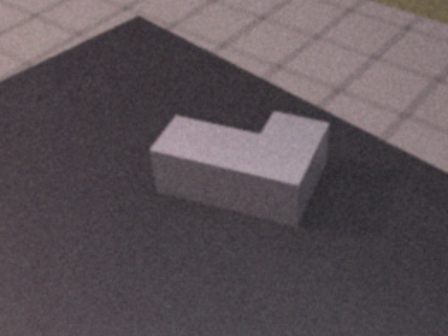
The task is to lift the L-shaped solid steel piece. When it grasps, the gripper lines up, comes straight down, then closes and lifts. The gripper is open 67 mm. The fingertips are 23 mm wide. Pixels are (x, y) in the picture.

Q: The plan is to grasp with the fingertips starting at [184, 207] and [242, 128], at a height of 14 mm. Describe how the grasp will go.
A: It's held firmly, and lifts cleanly.
